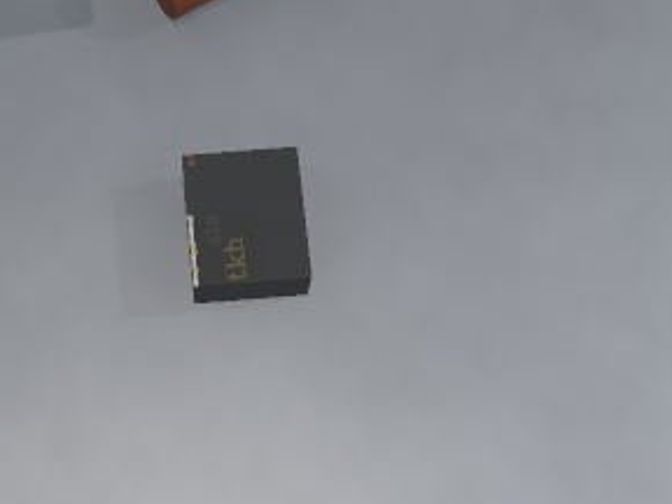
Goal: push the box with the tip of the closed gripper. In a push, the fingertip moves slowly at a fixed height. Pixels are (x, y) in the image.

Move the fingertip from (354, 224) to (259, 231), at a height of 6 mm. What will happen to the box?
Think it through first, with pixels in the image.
In the image, it goes mostly left.
The center of mass is at (245, 225). Projected to the push's height, it's at (244, 230).
The push's line passes through the center of mass.
Pushing left, through the center of mass, slides it with almost no turn.
Answer: It slides along with almost no turn.
